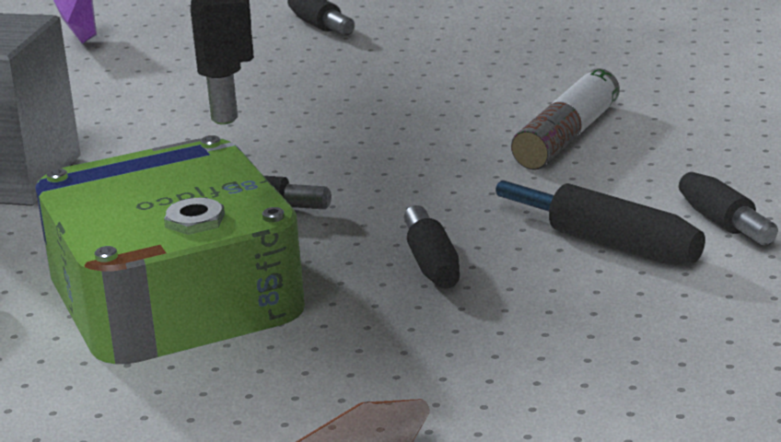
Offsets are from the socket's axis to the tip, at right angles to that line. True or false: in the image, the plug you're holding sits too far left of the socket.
False
